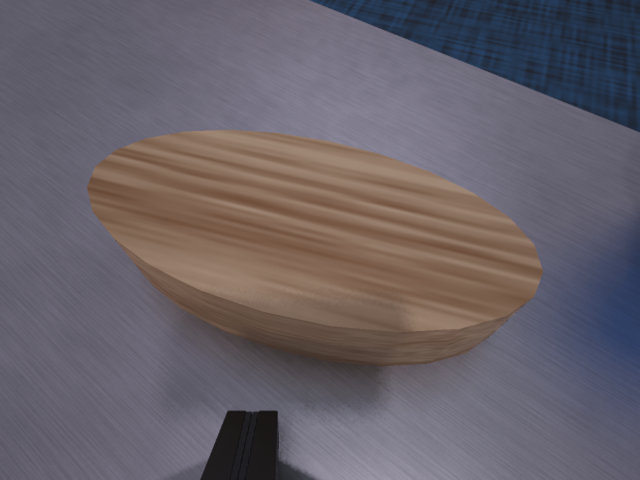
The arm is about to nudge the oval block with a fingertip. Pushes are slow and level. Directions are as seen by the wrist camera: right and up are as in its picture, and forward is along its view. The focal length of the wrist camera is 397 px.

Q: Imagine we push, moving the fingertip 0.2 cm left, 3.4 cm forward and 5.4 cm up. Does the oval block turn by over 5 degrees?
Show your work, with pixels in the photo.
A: The push goes from (253, 425) to (261, 246).
In the photo, it goes mostly up.
The center of mass is at (302, 243). Projected to the push's height, it's at (302, 251).
The push's line passes left of the center of mass.
Pushing up, left of the center of mass, turns it clockwise.
Answer: Yes.
